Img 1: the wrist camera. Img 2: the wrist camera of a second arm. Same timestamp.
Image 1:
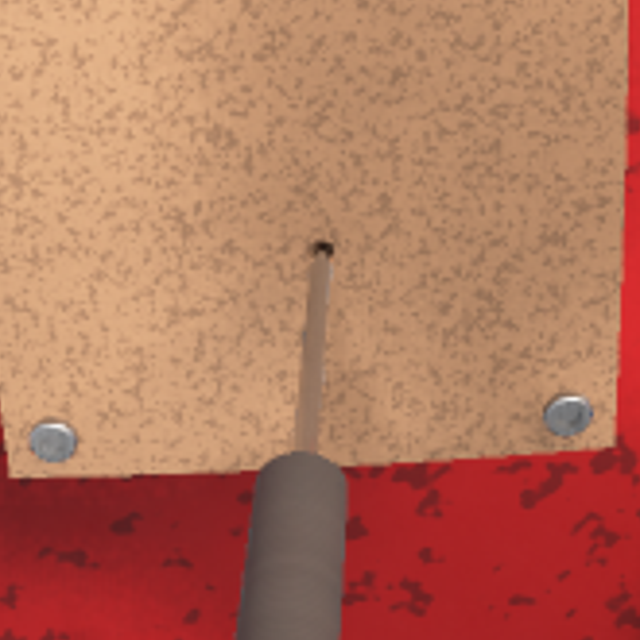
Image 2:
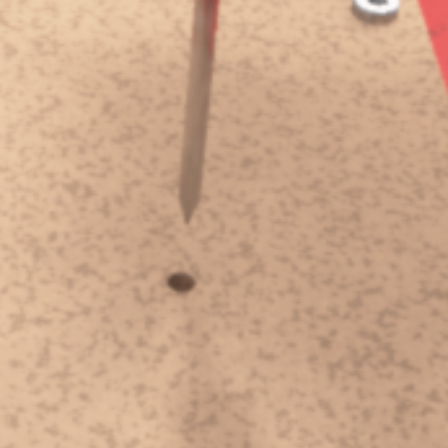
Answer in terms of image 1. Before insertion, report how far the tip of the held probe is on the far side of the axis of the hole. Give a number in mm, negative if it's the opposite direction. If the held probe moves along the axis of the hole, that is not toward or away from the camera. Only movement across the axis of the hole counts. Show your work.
Image 1: tip at [322, 251], hole at [320, 253]
Image 2: tip at [186, 223], hole at [181, 282]
Let g be the gap along the axis, d the offset away from image 1's camera, and s the offset to the right in image 1
s ≈ 0.1 mm
In image 1 it looks -0.1 mm out along the axis: 0.47 g + 0.88 d = -0.1
In image 2 it looks 5.7 mm out along the axis: 0.75 g - 0.64 d + 0.14 s = 5.7
Solving: g = 5.1 mm, d = -2.9 mm
=> -2.9

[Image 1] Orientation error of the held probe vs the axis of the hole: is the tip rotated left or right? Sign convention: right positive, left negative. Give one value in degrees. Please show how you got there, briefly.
Tip at [322, 251]
50 mm back along its center line: [294, 560]
If it were straight, that would be at [344, 559]
The difference has a component of 49.5 px left
At about 13.45 px/mm, that's 49.5 / 13.45 = 3.7 mm
Its rear end leans asin(3.7 / 50) = 4° that way, so its tip points right
=> +4
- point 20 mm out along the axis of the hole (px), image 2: [213, 114]
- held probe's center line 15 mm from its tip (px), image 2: [198, 94]
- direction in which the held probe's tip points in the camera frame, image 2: [0.08, 0.72, 0.69]
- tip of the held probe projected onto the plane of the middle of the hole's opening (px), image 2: [179, 262]
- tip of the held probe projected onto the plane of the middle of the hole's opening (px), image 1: [320, 228]
